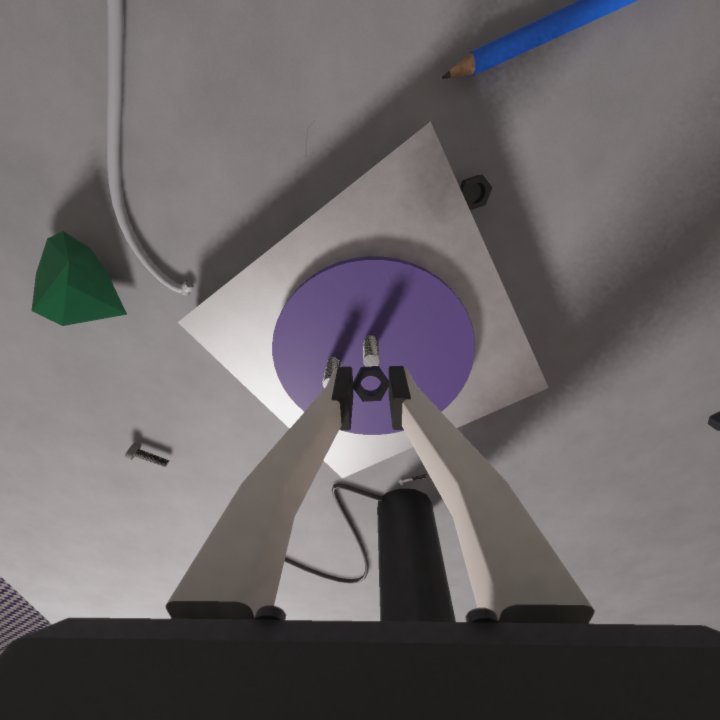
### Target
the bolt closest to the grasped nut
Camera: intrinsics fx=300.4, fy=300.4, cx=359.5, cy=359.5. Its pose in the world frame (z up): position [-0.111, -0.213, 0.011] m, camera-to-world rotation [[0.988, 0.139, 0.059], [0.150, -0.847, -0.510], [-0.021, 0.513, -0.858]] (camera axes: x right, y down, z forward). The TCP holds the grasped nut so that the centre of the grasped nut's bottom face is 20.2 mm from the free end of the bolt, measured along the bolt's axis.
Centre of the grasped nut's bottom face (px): (370, 380)
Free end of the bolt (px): (371, 361)
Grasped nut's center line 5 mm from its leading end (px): (370, 384)
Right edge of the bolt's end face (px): (379, 361)
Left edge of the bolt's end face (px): (363, 361)
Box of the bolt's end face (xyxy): [363, 354, 379, 368]
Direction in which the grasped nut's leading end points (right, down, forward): [0.02, -0.25, 0.97]
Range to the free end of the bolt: 17.5 cm
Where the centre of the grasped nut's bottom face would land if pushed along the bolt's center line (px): (370, 360)
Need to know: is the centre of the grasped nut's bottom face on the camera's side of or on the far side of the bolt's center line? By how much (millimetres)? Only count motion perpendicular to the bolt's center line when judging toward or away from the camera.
0.4 mm to the camera's side
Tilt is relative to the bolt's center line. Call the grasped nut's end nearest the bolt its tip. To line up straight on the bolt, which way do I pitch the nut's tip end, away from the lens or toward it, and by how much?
Toward the lens, 16°
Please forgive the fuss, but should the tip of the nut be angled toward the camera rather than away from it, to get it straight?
Yes
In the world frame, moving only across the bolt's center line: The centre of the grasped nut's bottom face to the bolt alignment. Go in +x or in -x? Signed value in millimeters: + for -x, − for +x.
-0.6
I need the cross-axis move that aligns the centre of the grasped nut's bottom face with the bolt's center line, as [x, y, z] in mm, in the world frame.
[0.6, -0.3, 0.0]
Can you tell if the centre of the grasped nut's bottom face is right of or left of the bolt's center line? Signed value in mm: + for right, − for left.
-0.5
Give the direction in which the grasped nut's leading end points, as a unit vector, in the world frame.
[0.04, -0.28, -0.96]
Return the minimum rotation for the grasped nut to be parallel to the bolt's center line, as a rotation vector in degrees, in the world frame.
[16, 2, 0]
